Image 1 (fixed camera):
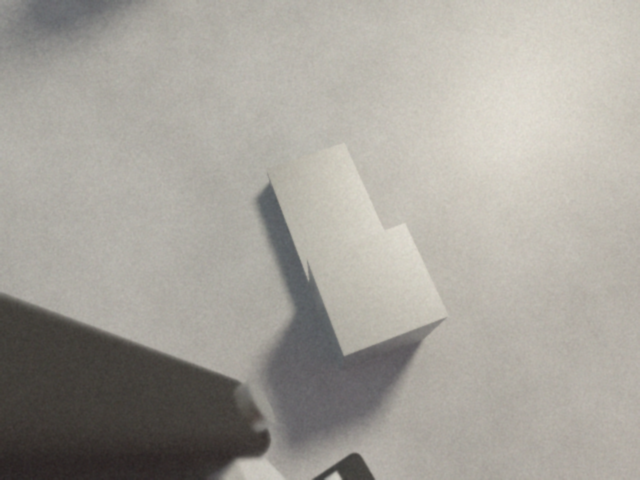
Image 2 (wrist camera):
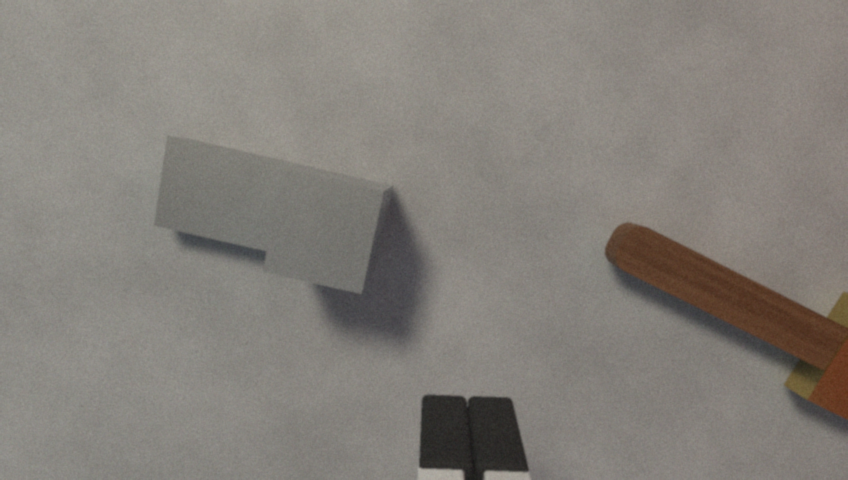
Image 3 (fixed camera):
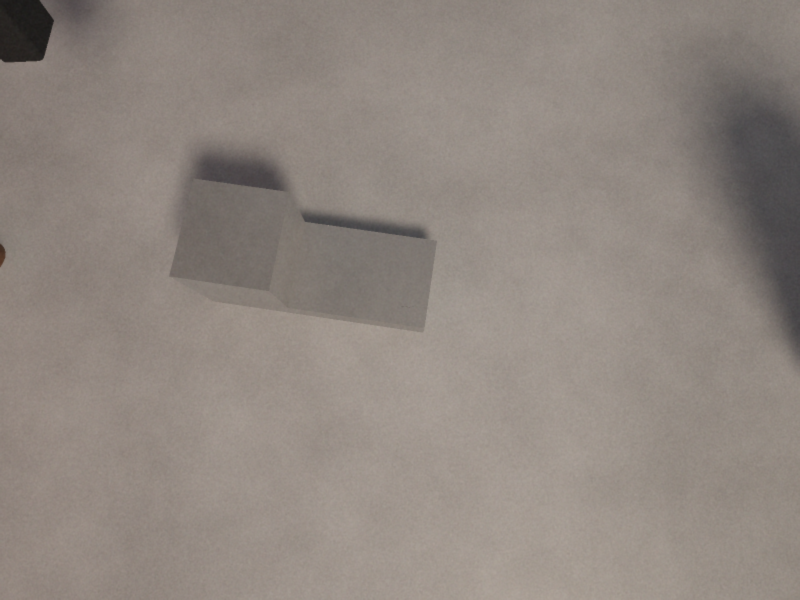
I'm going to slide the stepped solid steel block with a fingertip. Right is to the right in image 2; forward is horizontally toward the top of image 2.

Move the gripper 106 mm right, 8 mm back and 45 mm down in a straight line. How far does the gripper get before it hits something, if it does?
All the way
